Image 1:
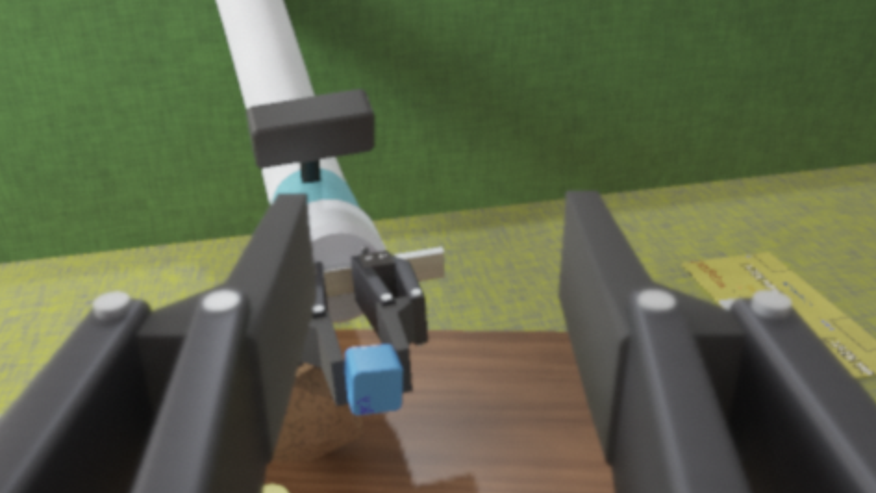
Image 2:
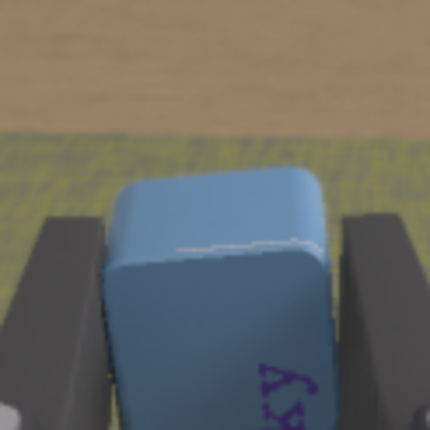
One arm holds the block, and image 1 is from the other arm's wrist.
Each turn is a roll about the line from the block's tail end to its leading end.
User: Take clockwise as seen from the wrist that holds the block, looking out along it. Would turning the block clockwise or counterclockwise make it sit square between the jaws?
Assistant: Clockwise
